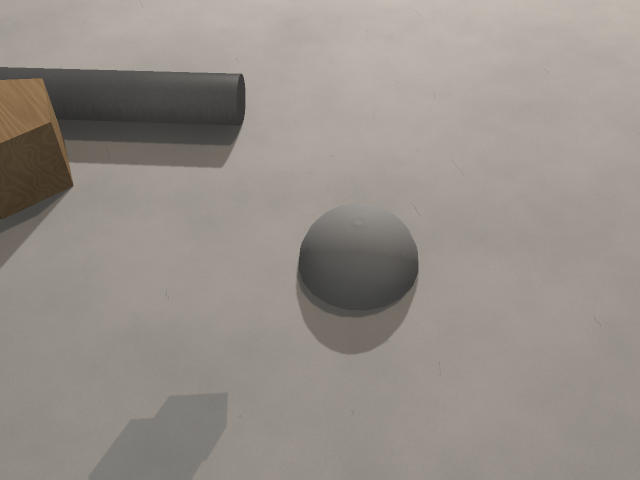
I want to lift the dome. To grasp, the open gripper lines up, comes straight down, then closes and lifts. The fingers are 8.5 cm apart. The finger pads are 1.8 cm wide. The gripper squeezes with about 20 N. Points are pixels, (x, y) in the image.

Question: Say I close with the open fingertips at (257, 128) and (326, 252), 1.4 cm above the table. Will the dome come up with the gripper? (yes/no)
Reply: no
